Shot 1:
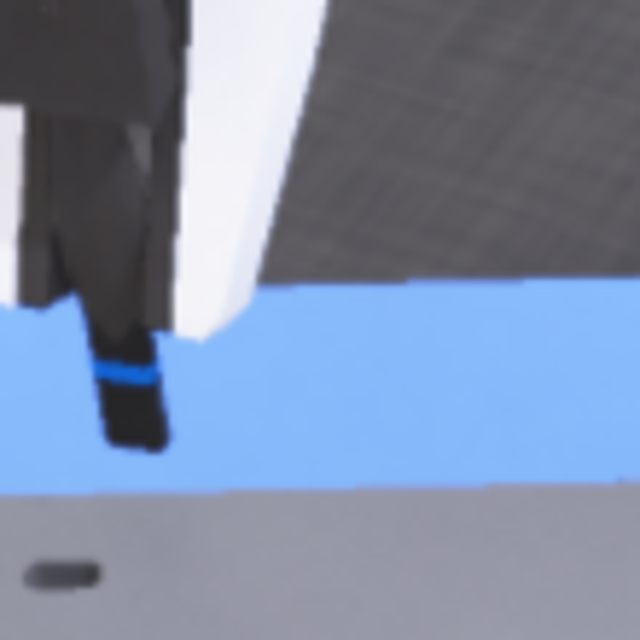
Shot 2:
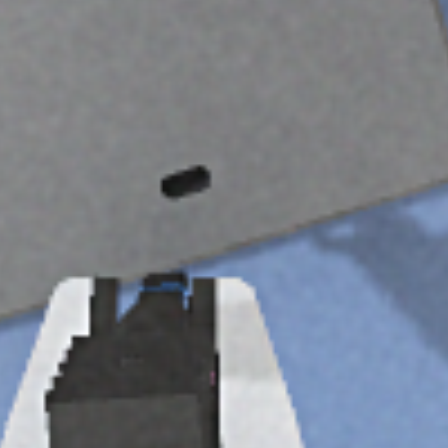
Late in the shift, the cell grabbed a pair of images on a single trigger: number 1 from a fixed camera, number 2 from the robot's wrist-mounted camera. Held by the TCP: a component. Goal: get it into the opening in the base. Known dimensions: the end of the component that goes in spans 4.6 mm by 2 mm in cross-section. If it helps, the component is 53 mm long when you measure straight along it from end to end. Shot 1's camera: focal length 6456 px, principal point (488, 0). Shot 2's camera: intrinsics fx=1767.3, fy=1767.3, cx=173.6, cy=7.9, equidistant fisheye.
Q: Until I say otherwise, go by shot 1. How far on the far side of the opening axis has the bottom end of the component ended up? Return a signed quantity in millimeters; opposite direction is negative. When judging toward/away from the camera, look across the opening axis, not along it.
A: 7.2
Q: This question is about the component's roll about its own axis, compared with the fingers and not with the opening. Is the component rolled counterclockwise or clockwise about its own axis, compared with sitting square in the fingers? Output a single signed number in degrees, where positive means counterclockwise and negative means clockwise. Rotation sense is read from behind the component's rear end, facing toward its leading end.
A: 5
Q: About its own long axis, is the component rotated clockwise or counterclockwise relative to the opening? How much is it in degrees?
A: Clockwise, 13°
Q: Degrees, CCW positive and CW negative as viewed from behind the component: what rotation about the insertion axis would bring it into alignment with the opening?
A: 13°
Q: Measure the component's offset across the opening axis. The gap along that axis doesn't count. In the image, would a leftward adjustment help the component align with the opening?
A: Yes
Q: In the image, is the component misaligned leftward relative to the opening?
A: No
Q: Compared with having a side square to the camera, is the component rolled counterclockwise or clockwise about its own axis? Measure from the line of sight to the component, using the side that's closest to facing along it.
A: Clockwise
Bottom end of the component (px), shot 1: (138, 440)
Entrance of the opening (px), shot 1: (63, 575)
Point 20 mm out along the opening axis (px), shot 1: (23, 359)
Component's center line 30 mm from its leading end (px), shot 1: (85, 119)
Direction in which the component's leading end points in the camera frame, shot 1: [0.08, 0.73, 0.68]
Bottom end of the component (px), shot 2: (165, 281)
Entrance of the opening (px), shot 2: (186, 183)
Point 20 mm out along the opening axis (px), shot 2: (181, 221)
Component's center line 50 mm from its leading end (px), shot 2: (128, 415)
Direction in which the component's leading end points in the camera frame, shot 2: [0.05, -0.05, 1.00]
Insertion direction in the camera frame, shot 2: [0.03, -0.08, 1.00]
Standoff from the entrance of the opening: 4.1 mm
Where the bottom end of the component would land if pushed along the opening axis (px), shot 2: (167, 272)
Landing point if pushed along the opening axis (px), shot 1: (145, 483)
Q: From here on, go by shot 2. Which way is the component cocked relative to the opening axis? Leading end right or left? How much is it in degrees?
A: Right, 1°
